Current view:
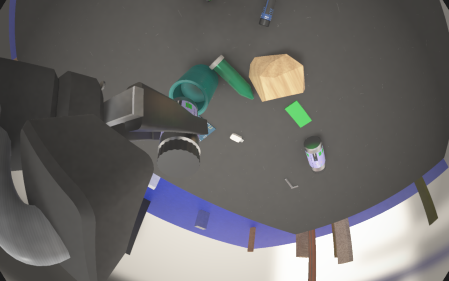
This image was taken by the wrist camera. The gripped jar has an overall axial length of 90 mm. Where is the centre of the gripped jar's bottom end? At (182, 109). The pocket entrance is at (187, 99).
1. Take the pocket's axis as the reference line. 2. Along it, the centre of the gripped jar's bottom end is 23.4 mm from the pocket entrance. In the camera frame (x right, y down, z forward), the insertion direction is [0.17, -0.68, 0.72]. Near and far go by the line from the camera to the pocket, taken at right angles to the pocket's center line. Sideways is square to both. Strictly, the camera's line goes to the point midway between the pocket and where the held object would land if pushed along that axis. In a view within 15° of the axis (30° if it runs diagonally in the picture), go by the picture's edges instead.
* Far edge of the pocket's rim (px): (180, 110)
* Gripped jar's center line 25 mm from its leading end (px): (181, 121)
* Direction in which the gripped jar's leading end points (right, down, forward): [-0.16, -0.66, 0.74]
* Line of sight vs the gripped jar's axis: 30 deg
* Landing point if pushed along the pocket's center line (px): (188, 100)
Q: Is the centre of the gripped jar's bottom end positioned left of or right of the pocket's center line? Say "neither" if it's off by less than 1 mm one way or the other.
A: Right
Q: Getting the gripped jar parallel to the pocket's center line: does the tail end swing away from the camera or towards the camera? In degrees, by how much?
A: 13 deg away
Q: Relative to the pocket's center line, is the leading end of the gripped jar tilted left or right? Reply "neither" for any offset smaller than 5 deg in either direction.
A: Left
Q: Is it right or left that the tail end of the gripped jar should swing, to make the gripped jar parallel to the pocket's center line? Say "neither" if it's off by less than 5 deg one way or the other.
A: Left
